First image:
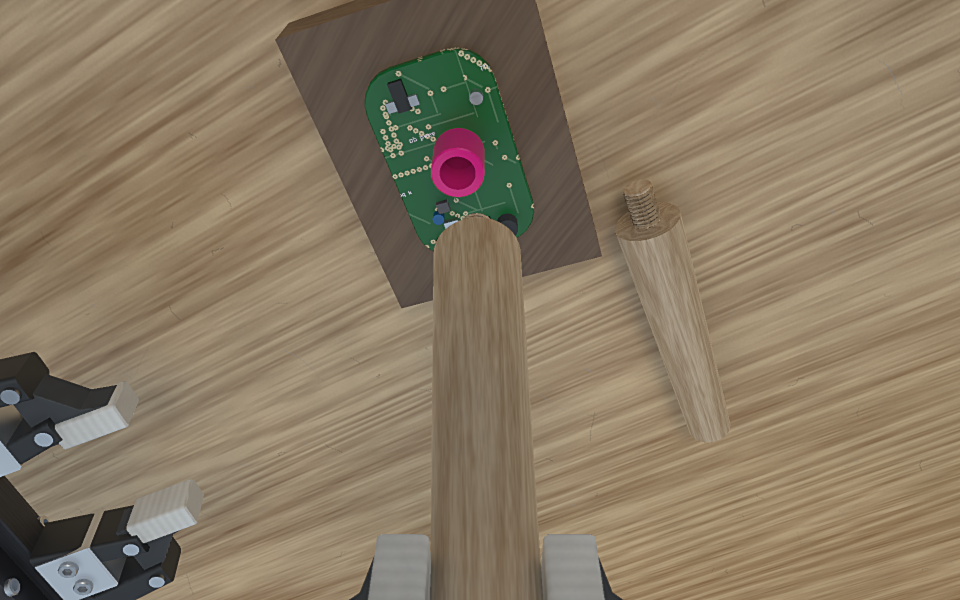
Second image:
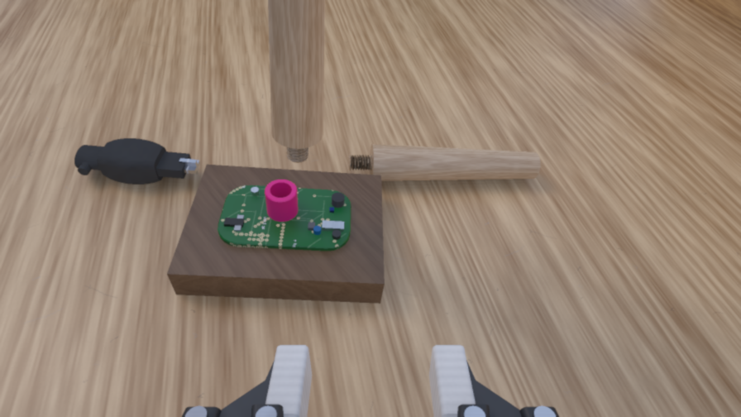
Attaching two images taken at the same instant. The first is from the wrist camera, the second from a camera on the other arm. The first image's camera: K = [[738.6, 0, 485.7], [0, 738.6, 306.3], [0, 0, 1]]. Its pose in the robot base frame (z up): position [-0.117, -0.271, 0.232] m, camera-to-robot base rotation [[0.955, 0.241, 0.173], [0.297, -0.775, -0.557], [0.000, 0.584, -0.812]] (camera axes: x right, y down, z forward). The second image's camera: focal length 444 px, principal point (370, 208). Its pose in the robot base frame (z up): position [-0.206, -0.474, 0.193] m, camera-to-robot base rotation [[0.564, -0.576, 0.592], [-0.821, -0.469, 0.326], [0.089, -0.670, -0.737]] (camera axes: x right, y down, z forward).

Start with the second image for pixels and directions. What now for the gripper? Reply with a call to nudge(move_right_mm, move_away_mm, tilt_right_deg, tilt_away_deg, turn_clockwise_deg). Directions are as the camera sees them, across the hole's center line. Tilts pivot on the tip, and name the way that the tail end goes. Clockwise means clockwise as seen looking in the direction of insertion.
nudge(-8.8, -1.9, -2, -1, 0)
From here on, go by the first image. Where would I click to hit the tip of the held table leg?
(476, 228)
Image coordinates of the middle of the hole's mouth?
(457, 173)
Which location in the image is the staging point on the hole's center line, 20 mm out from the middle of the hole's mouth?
(455, 206)
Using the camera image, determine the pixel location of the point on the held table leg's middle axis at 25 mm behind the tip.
(477, 279)
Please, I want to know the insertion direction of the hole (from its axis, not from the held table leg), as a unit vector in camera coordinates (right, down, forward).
[0.00, -0.58, 0.81]
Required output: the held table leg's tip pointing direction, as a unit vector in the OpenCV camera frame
[-0.02, -0.60, 0.80]
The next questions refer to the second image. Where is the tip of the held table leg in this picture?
(297, 156)
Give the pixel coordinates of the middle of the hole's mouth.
(280, 189)
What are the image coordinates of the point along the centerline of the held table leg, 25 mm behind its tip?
(297, 110)
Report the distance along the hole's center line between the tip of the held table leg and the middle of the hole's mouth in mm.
19.5 mm
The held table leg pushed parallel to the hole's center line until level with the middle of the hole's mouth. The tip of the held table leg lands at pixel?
(298, 186)
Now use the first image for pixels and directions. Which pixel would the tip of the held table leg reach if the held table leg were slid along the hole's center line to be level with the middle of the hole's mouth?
(477, 195)
